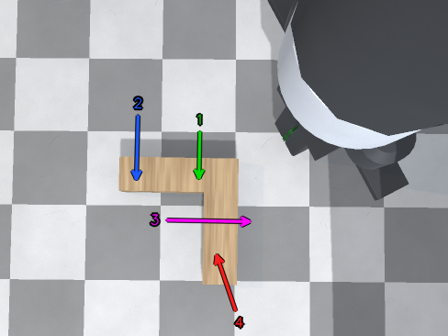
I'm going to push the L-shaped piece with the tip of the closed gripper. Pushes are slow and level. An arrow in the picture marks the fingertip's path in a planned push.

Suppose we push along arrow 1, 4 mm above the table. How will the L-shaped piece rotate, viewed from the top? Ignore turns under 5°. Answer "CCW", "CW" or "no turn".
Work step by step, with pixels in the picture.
The push goes from [199, 132] to [198, 177].
In the picture, it goes mostly down.
The center of mass is at [197, 202].
The push's line passes through the center of mass.
Pushing down, through the center of mass, slides it with almost no turn.
Answer: no turn
